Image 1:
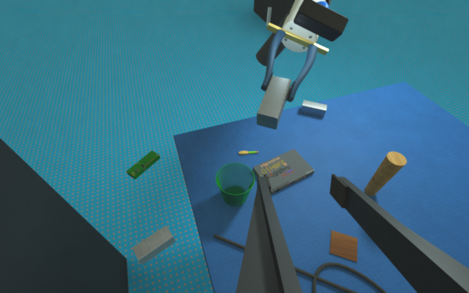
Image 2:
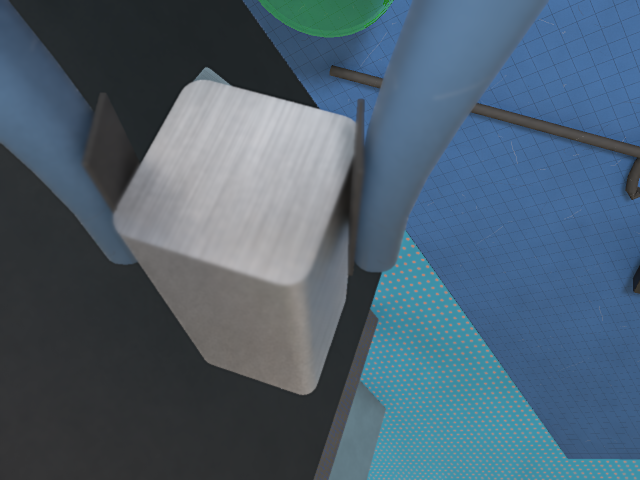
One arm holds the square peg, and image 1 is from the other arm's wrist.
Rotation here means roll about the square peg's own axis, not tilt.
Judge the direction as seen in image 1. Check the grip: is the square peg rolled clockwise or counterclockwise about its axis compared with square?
counterclockwise
